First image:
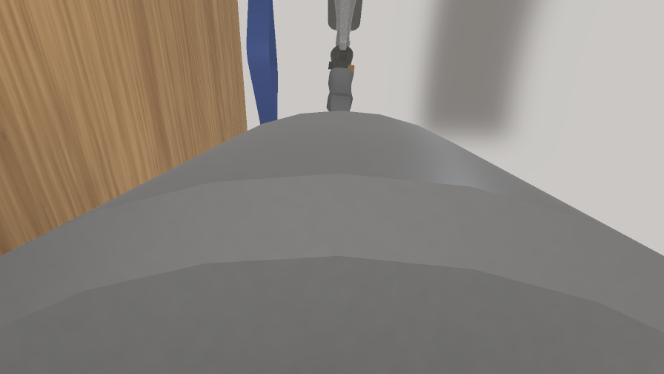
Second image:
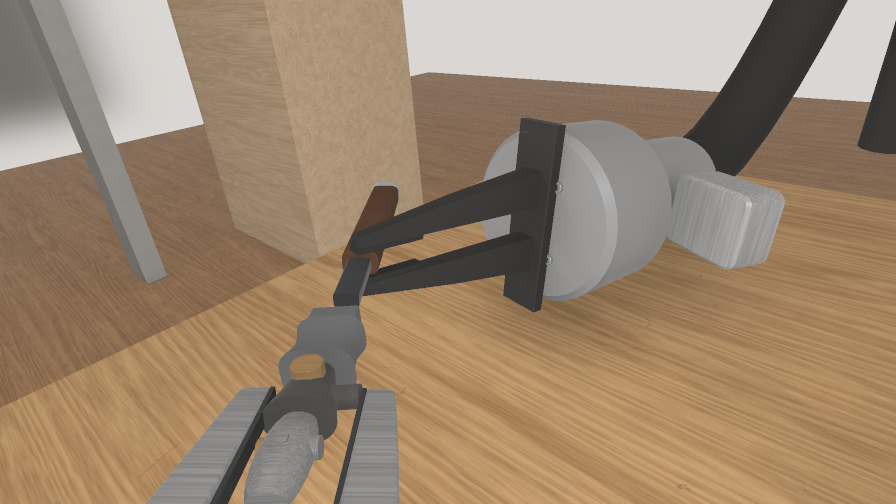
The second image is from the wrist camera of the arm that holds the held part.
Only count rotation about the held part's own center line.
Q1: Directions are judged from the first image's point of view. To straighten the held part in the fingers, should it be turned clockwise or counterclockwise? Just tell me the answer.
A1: Counterclockwise
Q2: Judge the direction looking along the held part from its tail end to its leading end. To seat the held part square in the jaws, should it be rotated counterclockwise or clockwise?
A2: Clockwise
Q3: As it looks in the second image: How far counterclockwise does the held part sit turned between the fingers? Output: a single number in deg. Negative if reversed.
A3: +5
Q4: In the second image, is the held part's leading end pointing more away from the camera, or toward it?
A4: Away
